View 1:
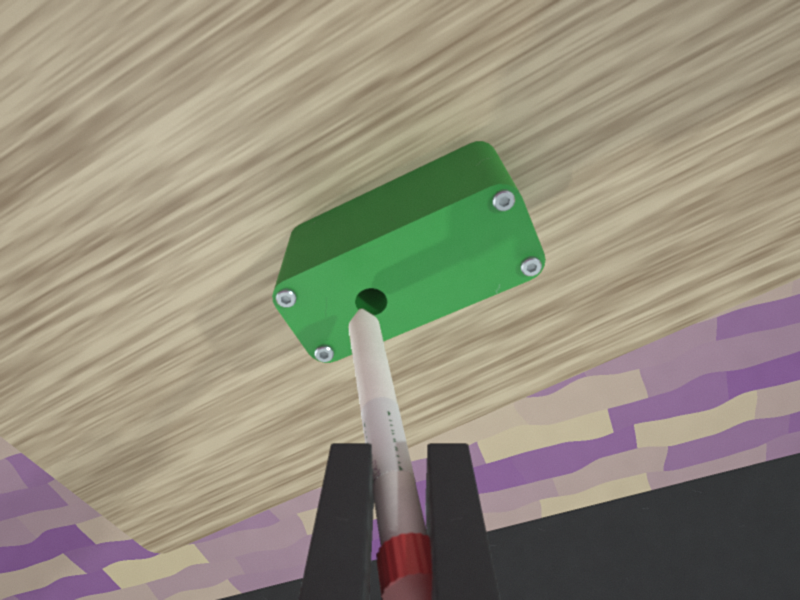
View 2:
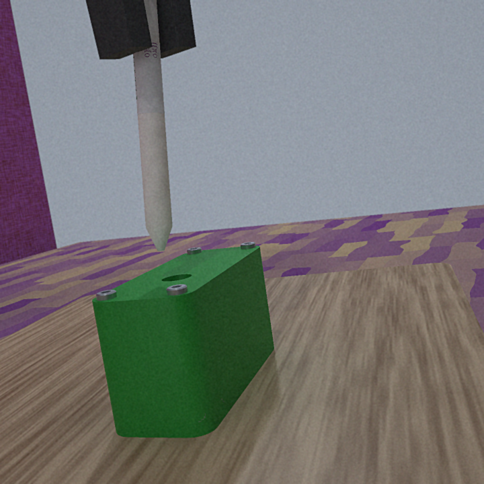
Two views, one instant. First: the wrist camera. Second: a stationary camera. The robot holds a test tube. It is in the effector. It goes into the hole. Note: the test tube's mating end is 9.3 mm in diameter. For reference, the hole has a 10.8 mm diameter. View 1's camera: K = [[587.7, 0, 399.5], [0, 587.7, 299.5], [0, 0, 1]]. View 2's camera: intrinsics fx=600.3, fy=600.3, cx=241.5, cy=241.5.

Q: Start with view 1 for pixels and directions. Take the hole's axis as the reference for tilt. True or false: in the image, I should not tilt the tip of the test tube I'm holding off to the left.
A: True

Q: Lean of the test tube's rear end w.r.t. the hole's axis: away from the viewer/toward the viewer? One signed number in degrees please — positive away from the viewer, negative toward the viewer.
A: -1

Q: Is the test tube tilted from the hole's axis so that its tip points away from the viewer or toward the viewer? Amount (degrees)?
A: Away, 1 degree

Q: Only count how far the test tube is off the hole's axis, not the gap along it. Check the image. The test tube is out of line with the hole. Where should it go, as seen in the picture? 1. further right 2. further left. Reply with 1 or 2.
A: 1

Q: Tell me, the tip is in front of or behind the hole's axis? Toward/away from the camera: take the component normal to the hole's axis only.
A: In front
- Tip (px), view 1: (361, 312)
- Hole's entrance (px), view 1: (371, 302)
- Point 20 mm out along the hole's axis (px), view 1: (370, 336)
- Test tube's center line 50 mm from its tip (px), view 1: (381, 419)
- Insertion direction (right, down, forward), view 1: [-0.03, -0.52, 0.86]
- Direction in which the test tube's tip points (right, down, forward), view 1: [-0.15, -0.50, 0.85]
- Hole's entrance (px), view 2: (176, 277)
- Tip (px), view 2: (160, 250)
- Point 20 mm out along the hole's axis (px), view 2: (167, 222)
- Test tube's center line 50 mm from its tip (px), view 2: (150, 107)
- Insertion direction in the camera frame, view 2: [0.14, 0.98, 0.14]
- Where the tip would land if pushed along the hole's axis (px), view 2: (165, 279)
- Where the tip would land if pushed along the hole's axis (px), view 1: (362, 295)

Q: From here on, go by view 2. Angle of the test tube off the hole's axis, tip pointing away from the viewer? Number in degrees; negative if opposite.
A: -5

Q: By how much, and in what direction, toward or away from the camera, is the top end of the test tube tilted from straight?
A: 5° away from the camera
